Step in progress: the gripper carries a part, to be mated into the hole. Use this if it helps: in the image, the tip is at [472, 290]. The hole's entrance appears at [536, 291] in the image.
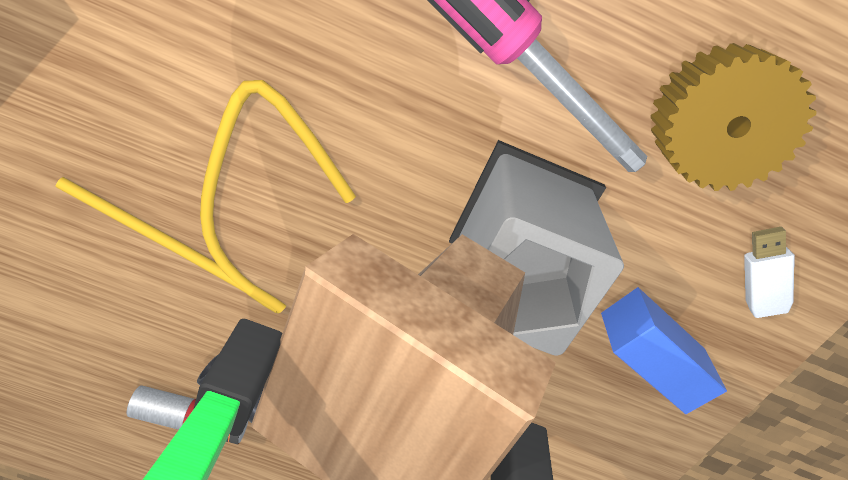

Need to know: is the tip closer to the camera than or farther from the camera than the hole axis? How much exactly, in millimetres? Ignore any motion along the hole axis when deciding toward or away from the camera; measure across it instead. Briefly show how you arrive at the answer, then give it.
Tip at [472, 290], hole at [536, 291]
Gap along the axis ≈ 14.2 mm
Pushed straight in, it lands at [472, 266]
Its miss has a component of 28.7 px closer to the camera
Scale that way ≈ 2.36 px/mm
Offset = 28.7 / 2.36 = 12.2 mm
=> closer, 12.2 mm
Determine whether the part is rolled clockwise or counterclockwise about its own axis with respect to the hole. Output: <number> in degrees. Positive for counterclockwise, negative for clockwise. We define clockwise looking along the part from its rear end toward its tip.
0
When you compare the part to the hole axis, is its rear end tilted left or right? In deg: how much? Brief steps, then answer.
Tip at [472, 290]
50 mm back along its center line: [406, 376]
If it were straight, that would be at [470, 404]
The difference has a component of 61.5 px left
At about 3.94 px/mm, that's 61.5 / 3.94 = 15.6 mm
Its rear end leans asin(15.6 / 50) = 18° that way, so its tip points right
=> left, 18 degrees
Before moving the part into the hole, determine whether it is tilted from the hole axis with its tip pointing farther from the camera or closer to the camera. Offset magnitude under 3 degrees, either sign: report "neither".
farther
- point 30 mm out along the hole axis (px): [544, 347]
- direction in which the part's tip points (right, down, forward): [0.41, -0.36, 0.84]
